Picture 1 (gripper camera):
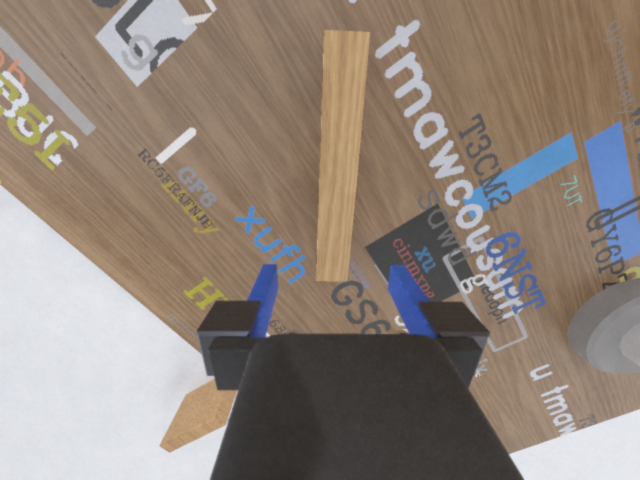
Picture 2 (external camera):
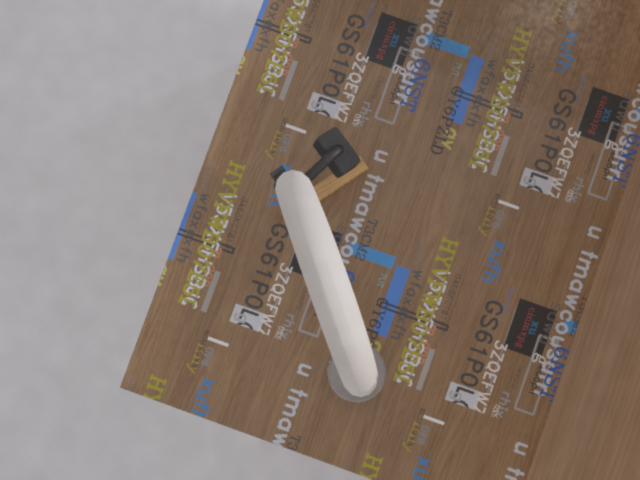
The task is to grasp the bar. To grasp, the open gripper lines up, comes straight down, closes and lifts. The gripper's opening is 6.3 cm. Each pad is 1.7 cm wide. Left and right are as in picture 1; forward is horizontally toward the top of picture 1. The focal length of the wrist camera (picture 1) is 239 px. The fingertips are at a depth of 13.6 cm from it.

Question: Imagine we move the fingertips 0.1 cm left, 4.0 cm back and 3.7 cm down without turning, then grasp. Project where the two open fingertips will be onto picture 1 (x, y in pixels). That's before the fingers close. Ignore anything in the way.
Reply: (287, 295) and (368, 296)

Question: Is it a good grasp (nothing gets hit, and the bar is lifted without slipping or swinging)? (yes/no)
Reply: no

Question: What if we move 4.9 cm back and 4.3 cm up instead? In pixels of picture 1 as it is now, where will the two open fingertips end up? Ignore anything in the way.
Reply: (271, 411) and (401, 411)

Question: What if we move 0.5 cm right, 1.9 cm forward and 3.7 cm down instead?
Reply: (291, 223) and (383, 224)

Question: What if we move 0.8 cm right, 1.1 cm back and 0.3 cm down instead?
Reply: (293, 289) and (399, 290)

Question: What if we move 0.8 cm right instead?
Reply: (293, 276) and (403, 277)
